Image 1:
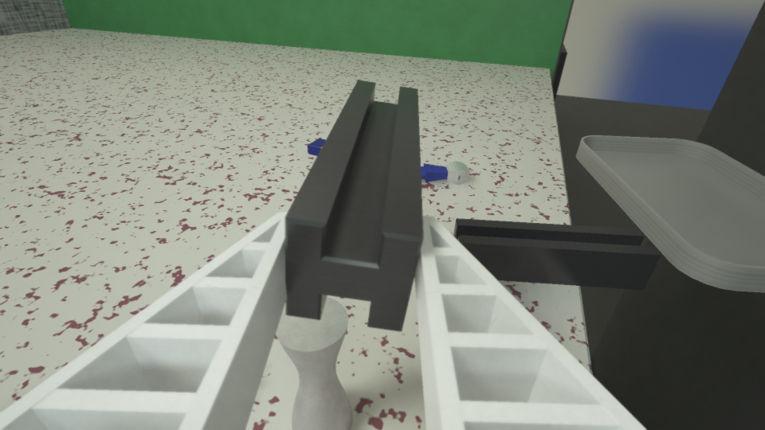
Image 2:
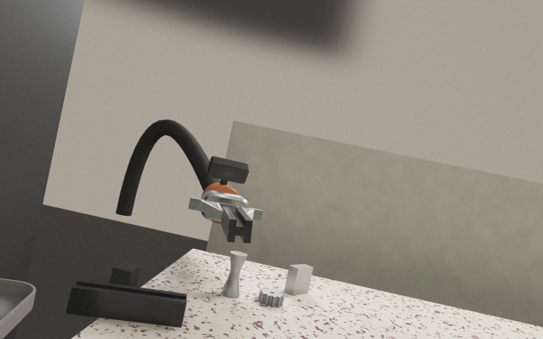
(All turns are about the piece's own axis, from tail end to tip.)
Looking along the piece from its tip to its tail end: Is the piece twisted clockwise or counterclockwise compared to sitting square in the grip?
counterclockwise
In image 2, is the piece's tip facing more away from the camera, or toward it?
toward
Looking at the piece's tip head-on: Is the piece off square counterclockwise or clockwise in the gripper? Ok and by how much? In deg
counterclockwise, 6 deg
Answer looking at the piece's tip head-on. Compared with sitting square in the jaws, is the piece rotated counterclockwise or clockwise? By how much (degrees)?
counterclockwise, 6 deg
